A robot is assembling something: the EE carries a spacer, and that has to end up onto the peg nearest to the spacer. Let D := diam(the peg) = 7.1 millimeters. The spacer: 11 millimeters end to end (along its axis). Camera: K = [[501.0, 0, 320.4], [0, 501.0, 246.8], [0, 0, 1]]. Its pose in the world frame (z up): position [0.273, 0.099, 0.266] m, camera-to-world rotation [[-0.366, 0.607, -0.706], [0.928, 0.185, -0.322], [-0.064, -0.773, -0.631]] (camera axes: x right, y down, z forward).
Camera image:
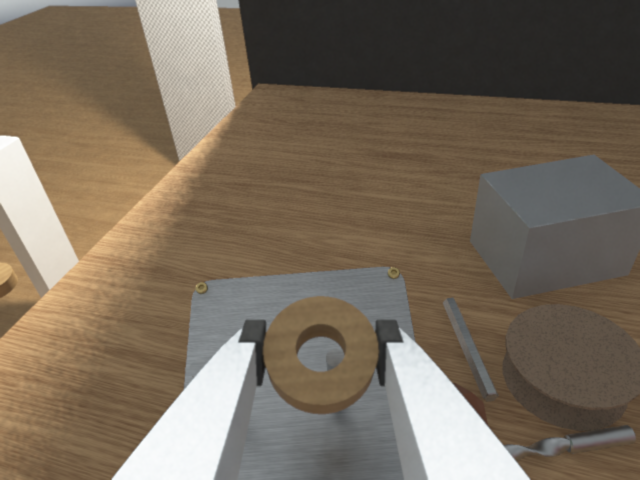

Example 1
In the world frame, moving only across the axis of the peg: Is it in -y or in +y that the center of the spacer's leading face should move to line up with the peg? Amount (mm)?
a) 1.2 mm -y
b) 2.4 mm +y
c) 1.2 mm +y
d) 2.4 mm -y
c
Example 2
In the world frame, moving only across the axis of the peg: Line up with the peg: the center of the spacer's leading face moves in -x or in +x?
-x
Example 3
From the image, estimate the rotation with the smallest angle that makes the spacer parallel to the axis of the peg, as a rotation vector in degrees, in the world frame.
[2, 1, -1]
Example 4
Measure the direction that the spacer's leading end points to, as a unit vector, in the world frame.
[-0.26, -0.17, -0.95]
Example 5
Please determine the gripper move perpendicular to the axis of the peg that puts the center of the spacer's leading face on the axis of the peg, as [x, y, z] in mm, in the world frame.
[-9.5, 1.2, 2.6]
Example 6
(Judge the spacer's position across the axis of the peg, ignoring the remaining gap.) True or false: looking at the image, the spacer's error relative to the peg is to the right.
False
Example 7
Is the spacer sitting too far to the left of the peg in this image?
Yes
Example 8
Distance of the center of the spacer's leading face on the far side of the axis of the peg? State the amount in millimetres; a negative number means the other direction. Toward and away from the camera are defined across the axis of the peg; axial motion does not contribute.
-8.5
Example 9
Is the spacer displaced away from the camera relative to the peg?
No
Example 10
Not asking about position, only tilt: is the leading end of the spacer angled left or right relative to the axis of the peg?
Left
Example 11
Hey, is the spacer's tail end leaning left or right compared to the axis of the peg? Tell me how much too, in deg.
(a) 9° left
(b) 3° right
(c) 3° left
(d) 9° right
b
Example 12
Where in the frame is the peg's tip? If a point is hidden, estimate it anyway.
(335, 357)
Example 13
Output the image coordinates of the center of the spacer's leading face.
(320, 359)
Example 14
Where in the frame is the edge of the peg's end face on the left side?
(325, 358)
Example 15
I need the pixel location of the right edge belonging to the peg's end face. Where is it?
(344, 356)
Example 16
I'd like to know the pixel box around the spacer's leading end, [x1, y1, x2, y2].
[266, 310, 375, 414]
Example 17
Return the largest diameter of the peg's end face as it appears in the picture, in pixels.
19
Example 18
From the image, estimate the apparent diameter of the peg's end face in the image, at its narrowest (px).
18
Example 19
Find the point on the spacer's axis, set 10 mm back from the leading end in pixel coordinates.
(320, 348)
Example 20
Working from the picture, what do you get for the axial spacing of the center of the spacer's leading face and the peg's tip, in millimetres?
22.5
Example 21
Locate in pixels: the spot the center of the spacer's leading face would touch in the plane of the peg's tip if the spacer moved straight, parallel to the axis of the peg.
(323, 380)
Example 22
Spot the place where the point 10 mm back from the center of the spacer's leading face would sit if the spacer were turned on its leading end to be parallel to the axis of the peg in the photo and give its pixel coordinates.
(319, 348)
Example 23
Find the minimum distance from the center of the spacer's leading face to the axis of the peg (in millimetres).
10.0
